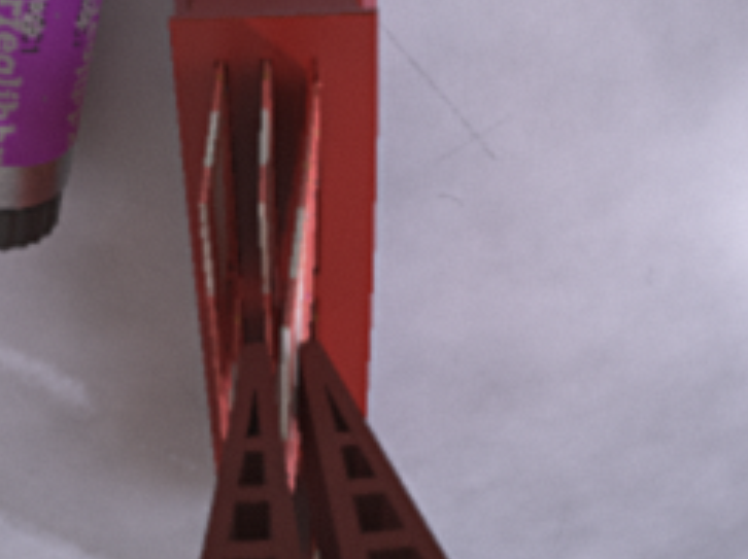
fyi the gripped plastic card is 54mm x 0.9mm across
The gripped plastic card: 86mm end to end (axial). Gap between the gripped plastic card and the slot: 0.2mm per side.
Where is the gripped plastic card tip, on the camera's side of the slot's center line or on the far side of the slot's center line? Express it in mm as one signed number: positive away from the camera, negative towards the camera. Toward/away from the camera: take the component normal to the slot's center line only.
4.0
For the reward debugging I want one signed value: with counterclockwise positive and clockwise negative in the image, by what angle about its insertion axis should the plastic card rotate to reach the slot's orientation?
2°
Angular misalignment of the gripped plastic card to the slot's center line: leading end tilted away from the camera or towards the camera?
Away
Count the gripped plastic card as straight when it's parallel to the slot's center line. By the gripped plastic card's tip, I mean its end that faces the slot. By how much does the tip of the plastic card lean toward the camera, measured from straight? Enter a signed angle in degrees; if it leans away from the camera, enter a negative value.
-6°
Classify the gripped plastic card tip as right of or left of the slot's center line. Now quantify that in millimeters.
0.3 mm left
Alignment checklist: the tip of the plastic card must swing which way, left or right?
left
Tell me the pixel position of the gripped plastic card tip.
(313, 199)
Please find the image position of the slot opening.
(313, 174)
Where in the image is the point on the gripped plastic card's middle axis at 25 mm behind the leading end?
(307, 259)
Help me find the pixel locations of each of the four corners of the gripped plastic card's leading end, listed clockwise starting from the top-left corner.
(314, 87), (319, 87), (311, 299), (307, 299)
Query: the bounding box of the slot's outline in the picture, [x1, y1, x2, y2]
[308, 64, 317, 270]
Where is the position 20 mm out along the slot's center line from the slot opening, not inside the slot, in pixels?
(316, 227)
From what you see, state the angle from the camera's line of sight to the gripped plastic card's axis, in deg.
27
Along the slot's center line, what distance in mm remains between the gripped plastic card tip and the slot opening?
3.9 mm
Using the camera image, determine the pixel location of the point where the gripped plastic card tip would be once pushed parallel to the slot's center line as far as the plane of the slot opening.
(312, 190)
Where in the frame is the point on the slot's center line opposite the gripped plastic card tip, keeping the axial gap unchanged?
(314, 183)
